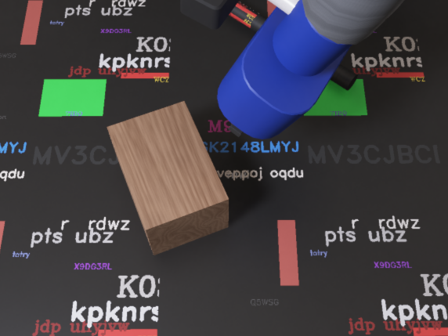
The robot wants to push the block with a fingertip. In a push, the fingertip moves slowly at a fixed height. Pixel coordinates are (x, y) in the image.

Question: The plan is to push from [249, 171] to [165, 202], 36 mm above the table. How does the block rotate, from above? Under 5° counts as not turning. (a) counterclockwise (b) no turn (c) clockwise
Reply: c
